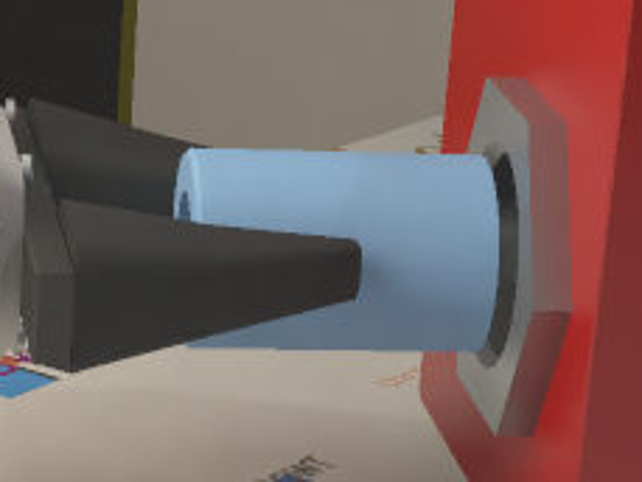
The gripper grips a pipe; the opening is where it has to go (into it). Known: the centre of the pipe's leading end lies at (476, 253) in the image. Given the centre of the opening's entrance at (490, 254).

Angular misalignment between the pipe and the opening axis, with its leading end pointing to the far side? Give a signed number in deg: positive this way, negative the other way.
0
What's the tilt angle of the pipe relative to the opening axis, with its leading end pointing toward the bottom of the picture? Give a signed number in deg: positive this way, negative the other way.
0
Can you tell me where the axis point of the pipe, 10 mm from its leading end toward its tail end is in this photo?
(416, 252)
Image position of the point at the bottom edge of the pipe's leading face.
(473, 352)
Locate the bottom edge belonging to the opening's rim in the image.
(487, 356)
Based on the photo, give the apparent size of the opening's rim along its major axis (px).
204
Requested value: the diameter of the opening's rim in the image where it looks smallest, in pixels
47
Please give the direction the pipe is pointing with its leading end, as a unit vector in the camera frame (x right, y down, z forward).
[0.99, 0.00, 0.16]
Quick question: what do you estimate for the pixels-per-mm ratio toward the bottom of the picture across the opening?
6.2
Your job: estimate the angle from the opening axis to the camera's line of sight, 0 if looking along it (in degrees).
77
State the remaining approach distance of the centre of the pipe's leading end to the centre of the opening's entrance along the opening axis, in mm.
2 mm
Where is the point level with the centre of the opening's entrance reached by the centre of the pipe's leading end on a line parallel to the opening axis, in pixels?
(489, 254)
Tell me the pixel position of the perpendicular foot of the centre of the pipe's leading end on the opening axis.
(478, 254)
